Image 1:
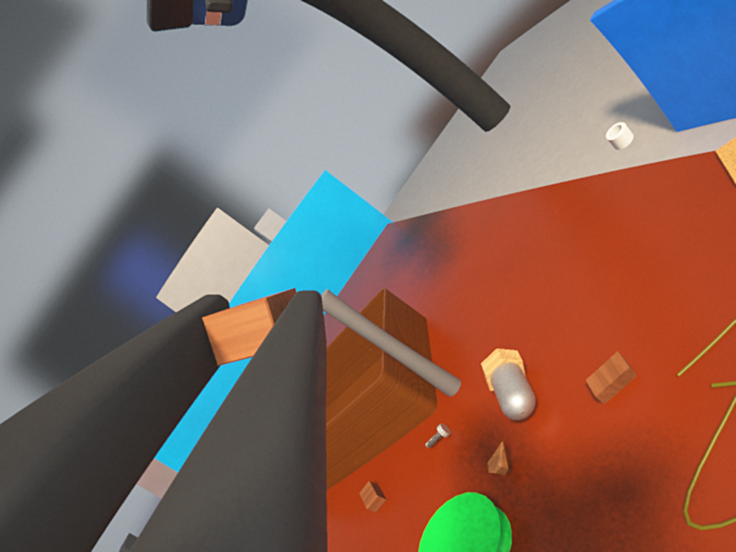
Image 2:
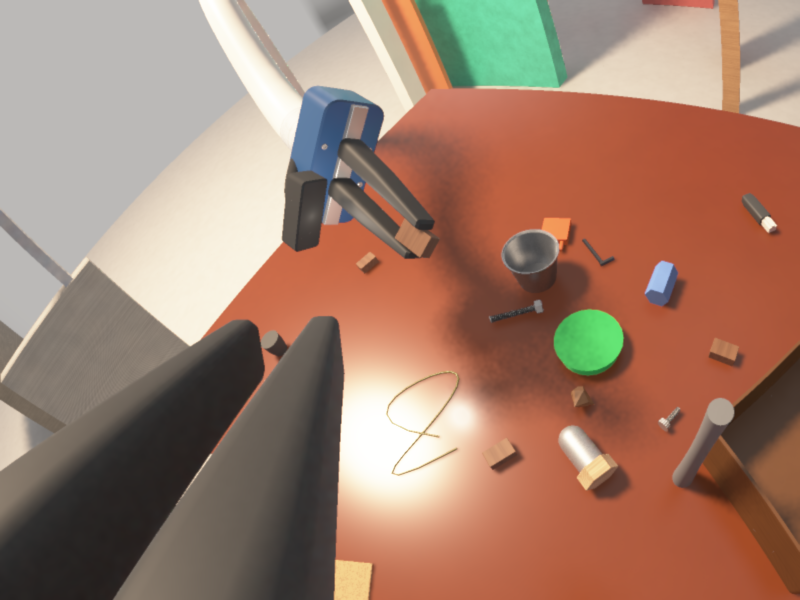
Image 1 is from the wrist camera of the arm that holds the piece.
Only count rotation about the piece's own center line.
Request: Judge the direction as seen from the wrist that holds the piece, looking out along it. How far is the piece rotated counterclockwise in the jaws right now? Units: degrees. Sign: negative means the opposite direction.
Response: +14

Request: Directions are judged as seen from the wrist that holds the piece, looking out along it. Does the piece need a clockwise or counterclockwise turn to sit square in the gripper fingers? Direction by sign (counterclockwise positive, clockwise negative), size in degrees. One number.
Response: -14

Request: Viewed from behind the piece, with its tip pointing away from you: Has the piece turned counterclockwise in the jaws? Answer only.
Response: yes
